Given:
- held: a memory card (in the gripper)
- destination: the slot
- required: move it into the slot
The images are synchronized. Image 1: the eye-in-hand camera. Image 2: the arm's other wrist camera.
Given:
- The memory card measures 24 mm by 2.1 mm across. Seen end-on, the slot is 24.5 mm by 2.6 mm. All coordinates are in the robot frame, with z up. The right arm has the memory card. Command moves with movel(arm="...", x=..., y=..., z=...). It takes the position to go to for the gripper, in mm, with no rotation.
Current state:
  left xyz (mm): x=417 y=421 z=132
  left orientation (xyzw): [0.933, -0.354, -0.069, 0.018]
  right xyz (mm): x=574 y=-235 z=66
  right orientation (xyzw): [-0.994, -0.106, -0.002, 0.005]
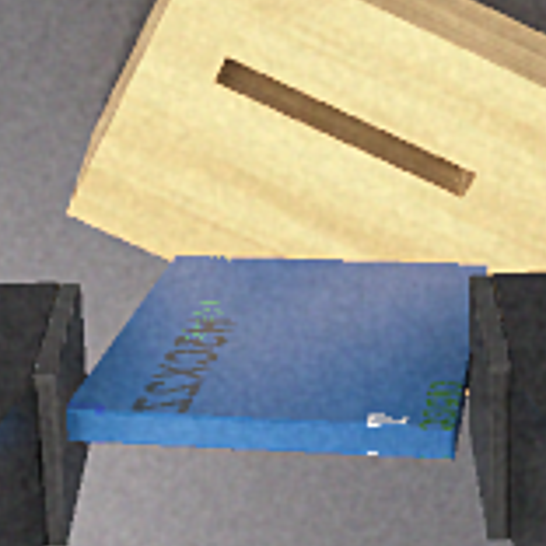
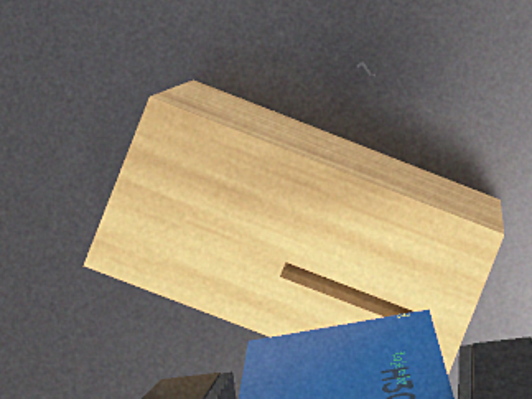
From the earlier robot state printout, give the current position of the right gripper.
x=574 y=-235 z=66
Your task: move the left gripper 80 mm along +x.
movel(arm="left", x=497, y=421, z=132)
